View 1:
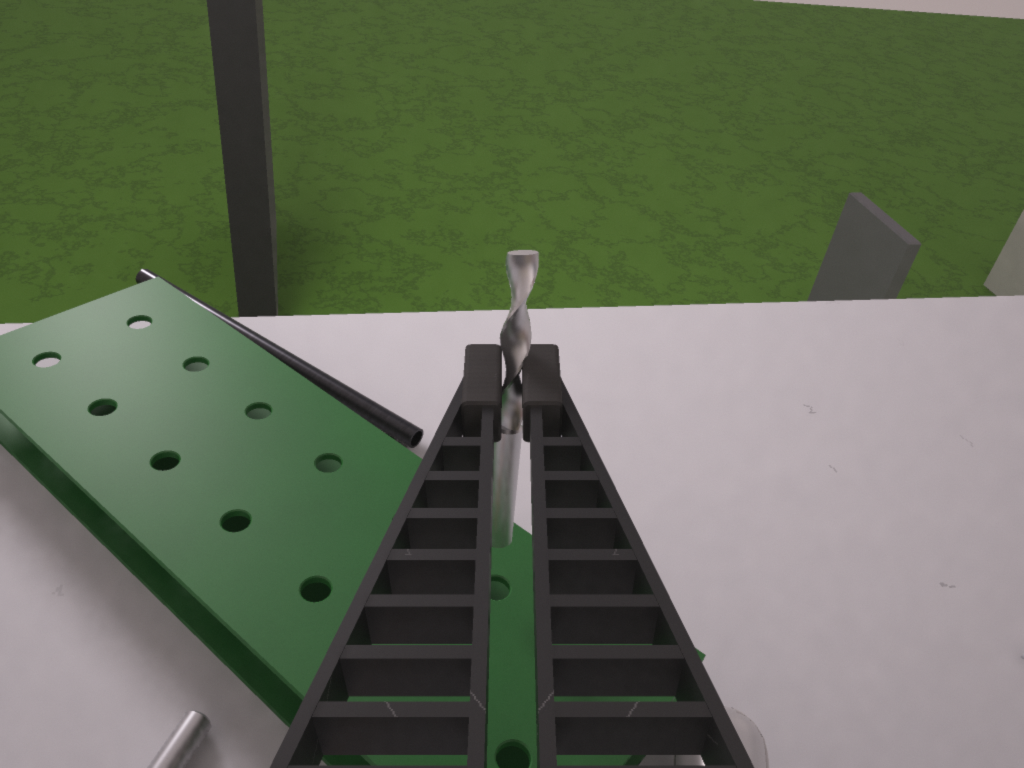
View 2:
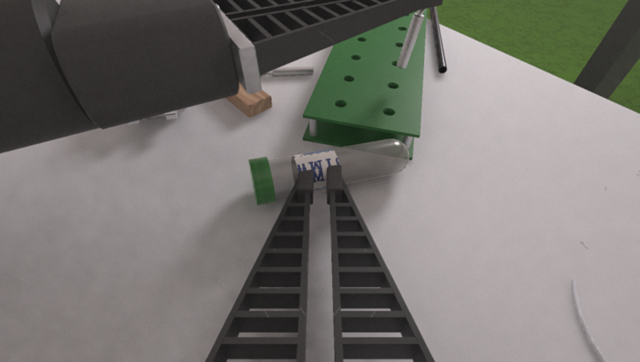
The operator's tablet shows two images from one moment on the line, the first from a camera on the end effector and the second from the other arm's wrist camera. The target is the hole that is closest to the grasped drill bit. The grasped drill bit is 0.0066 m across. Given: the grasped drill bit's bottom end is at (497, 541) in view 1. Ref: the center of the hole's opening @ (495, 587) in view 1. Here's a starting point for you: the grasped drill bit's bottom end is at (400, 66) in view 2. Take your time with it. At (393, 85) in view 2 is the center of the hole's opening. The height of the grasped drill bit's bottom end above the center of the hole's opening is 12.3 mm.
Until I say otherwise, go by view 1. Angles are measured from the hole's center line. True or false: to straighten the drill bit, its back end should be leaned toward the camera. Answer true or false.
true

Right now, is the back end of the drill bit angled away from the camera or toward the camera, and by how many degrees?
Away from the camera, 10.1 degrees

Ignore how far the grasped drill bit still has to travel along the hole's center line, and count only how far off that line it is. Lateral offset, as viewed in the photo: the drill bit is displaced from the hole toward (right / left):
Left

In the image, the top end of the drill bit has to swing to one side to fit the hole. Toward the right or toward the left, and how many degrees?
Toward the right, 3.2°

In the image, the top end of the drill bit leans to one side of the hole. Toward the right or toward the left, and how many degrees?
Toward the left, 3.2°

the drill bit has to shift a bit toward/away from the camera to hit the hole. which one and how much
toward, 4 mm

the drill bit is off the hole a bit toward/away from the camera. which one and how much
away, 4 mm
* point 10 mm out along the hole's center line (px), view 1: (500, 560)
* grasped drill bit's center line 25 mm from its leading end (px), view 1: (505, 451)
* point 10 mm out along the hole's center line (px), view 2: (396, 71)
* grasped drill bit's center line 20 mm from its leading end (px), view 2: (412, 35)
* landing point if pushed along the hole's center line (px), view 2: (397, 83)
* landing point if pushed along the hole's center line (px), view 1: (492, 574)
